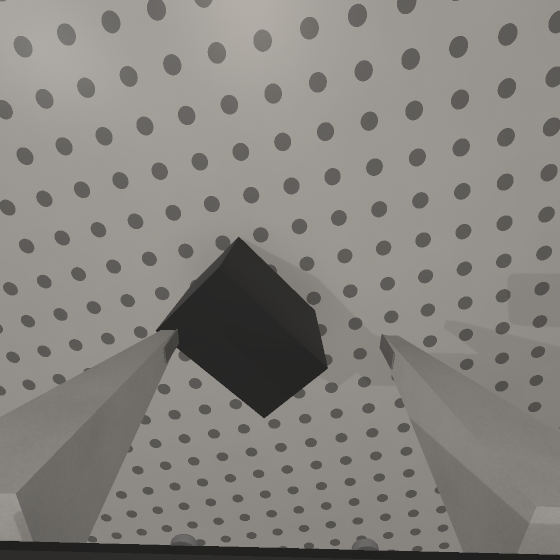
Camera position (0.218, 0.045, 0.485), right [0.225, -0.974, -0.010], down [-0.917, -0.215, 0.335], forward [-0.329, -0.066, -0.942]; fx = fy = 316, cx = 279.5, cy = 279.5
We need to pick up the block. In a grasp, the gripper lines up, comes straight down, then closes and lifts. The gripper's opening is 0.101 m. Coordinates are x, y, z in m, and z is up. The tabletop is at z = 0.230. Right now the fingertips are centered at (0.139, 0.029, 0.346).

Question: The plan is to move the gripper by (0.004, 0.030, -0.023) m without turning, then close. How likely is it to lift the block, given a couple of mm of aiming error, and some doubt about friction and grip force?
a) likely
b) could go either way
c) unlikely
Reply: c

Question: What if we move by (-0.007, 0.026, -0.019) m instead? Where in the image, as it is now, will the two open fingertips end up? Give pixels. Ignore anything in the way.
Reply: (141, 320) and (321, 325)

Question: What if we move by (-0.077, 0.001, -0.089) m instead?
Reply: (199, 360) and (318, 363)
